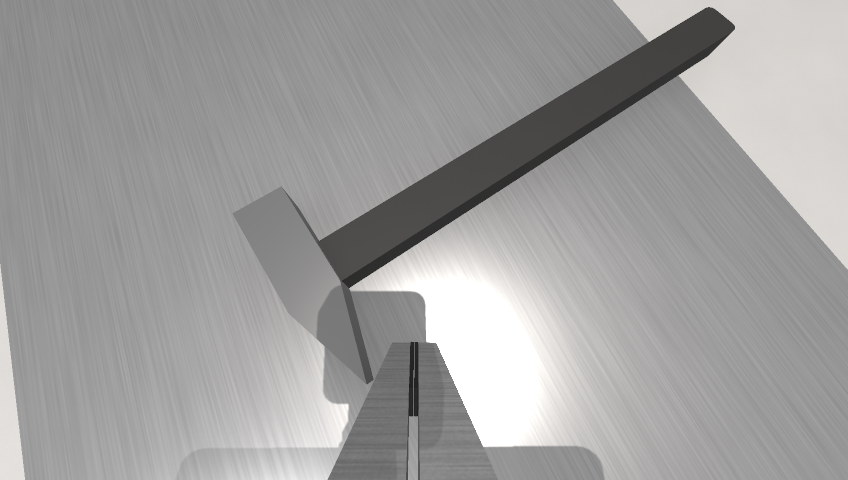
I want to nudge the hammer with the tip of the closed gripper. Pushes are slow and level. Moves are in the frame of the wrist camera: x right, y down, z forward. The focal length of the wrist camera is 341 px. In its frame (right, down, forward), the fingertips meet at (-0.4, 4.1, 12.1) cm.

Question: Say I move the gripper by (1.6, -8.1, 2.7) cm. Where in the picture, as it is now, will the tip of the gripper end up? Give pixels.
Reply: (451, 148)

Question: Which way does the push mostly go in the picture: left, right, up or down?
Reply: up

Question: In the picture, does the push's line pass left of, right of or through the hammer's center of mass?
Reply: Right of it

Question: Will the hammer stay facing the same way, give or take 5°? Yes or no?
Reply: No

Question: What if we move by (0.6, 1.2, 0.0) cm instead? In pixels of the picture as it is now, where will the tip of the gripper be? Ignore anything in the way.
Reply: (430, 386)

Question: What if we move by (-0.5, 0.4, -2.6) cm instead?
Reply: (393, 398)

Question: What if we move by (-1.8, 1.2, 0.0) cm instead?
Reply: (364, 388)
